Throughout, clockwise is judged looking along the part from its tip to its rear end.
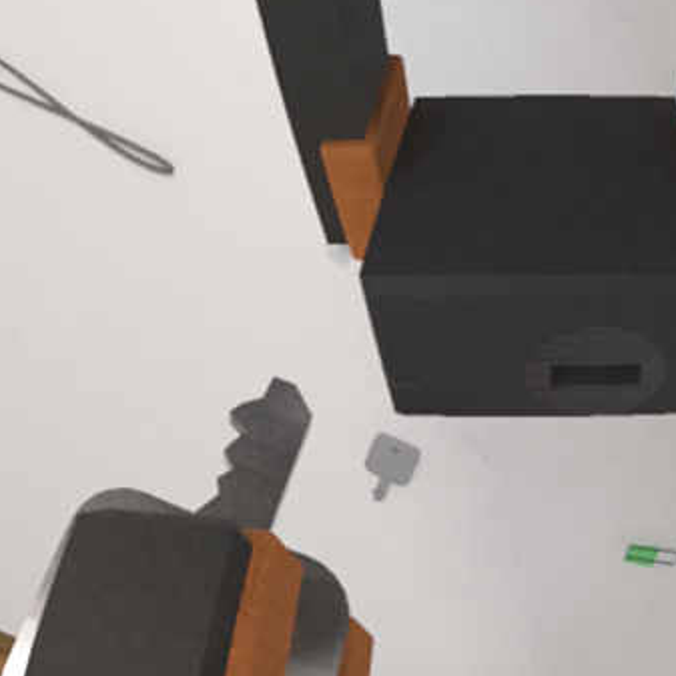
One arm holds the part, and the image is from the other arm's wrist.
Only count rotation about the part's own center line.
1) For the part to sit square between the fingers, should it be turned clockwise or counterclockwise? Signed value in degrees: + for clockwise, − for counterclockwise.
27.2
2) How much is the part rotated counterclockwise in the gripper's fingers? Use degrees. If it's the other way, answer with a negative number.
27.2
